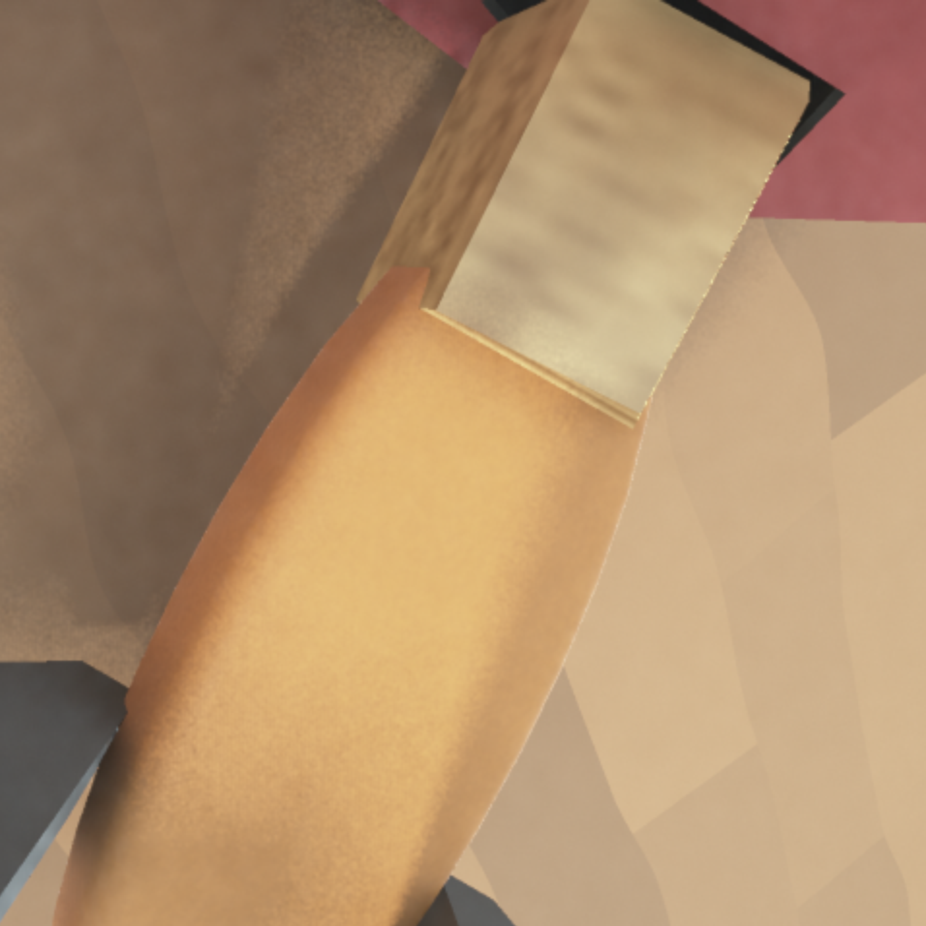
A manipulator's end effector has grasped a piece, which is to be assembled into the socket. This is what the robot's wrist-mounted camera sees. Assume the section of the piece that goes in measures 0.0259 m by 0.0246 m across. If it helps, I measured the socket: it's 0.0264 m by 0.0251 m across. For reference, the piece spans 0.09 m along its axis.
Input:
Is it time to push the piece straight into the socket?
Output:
Not yet. Twist the piece 6.8° clockwise, as seen from its back end. Then guide it straight in.

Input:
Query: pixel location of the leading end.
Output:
[652, 78]

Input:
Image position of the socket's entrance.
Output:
[655, 76]

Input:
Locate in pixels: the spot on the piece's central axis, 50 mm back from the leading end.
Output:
[358, 654]

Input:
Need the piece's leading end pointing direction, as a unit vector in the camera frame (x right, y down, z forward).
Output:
[0.44, -0.89, -0.16]

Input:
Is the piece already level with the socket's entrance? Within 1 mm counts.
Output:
Yes

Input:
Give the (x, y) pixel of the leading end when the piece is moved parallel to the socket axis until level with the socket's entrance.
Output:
[653, 76]
